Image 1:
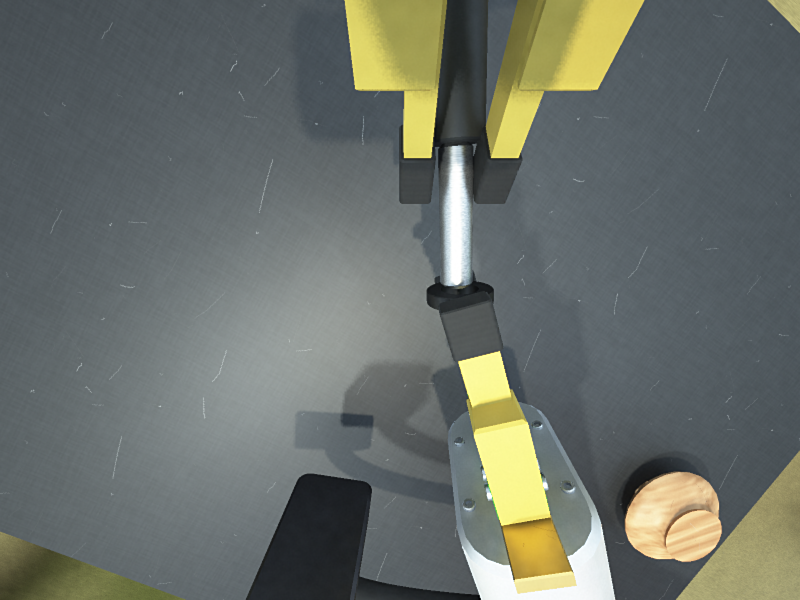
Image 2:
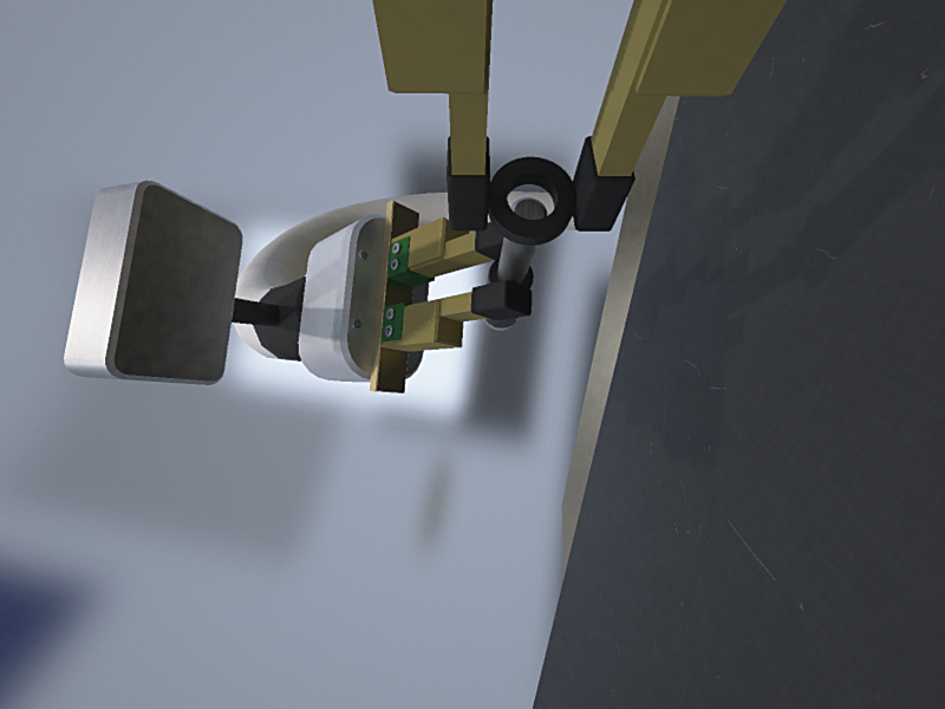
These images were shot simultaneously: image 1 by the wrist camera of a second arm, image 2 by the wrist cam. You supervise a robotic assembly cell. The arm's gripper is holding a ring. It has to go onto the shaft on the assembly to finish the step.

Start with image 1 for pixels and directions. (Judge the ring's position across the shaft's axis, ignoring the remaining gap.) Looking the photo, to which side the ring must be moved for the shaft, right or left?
Left

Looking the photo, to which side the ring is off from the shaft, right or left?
Right
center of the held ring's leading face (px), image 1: (459, 288)
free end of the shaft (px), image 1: (456, 285)
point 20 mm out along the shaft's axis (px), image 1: (456, 336)
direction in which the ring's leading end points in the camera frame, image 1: [-0.06, -0.95, -0.31]
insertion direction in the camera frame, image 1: [-0.06, -0.95, -0.31]
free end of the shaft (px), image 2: (529, 212)
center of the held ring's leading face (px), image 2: (529, 206)
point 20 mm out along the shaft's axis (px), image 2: (542, 165)
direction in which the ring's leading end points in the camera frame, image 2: [-0.01, 0.18, 0.98]
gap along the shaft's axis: 1 mm
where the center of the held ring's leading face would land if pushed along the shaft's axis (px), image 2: (528, 208)
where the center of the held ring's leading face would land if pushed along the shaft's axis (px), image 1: (459, 285)
